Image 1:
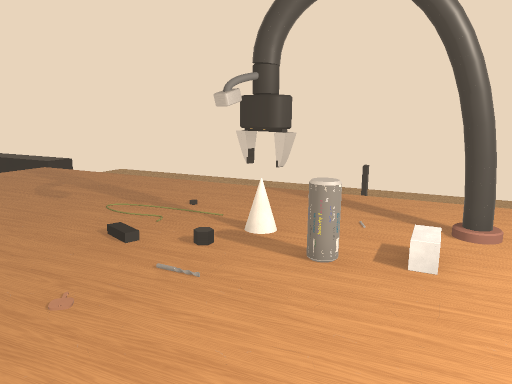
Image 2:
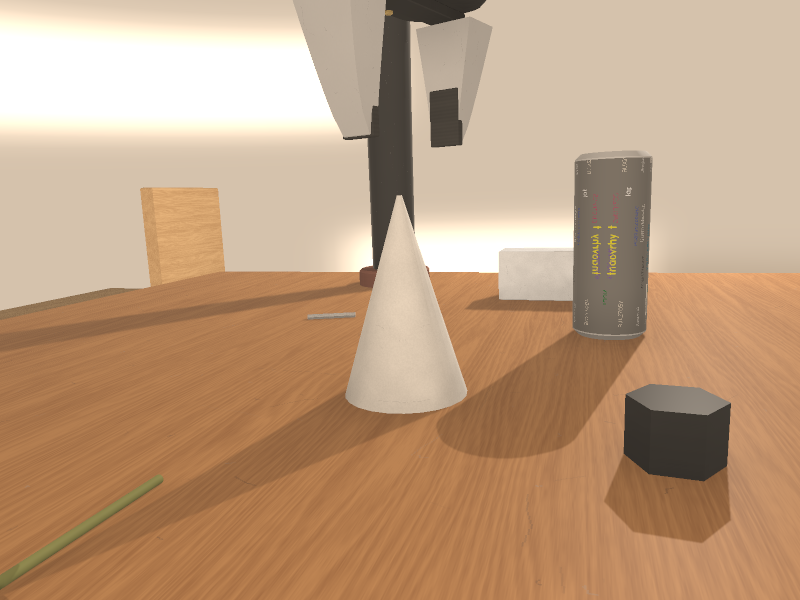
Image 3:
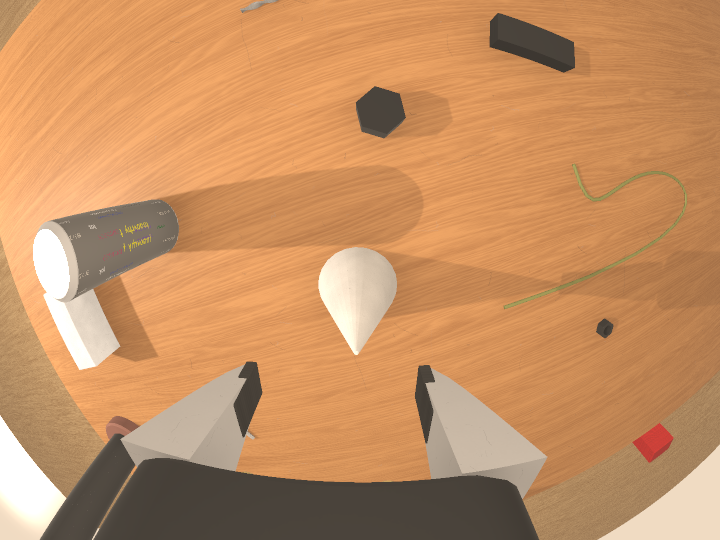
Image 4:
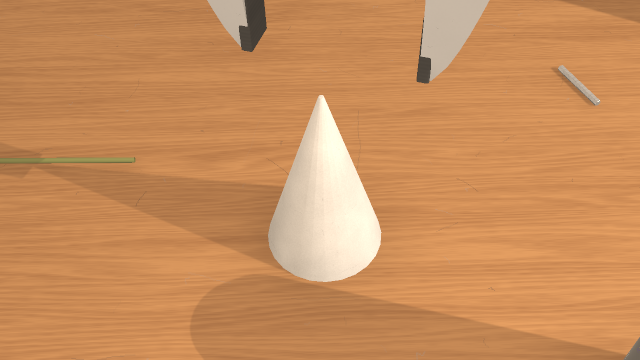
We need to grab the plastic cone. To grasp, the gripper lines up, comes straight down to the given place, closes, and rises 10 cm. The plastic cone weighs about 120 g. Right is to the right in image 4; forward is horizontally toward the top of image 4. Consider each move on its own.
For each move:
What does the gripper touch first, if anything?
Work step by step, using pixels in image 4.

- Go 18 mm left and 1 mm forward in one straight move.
Path of the gripper's tip: [338, 54] to [296, 53]
Height above the table: 137 mm to 137 mm
Nothing is in the way.
Answer: Nothing

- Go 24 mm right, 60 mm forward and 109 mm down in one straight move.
Path of the gripper's tip: [338, 54] to [374, 134]
Height above the table: 137 mm to 28 mm
Nothing is in the way.
Answer: Nothing
